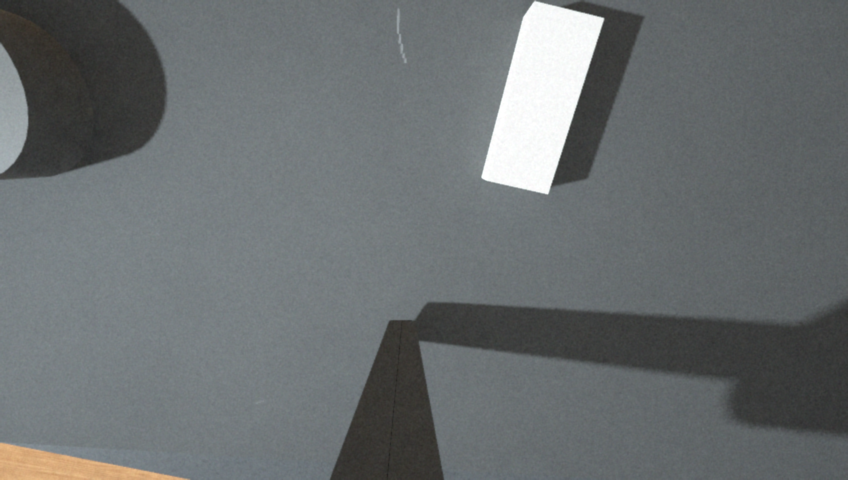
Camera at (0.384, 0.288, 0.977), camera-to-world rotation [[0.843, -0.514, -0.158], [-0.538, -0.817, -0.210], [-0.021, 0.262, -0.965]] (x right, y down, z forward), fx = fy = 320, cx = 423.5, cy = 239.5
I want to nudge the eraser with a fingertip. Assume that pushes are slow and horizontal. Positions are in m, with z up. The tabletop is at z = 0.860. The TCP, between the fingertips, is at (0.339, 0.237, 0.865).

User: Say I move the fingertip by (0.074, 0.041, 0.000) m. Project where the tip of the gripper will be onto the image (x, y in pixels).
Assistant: (522, 131)

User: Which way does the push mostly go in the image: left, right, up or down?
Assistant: up

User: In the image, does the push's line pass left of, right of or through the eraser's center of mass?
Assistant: Through it

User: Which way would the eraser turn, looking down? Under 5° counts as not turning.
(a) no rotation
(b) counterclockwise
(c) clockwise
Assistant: a
